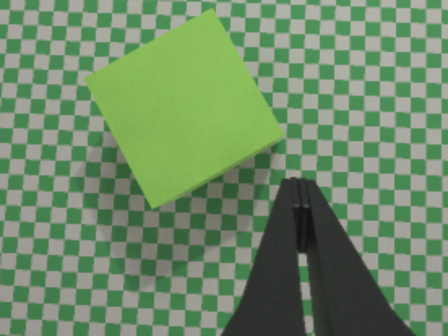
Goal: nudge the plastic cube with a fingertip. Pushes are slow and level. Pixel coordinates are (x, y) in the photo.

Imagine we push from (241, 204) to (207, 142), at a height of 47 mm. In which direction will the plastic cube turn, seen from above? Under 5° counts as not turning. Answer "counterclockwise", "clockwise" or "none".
none
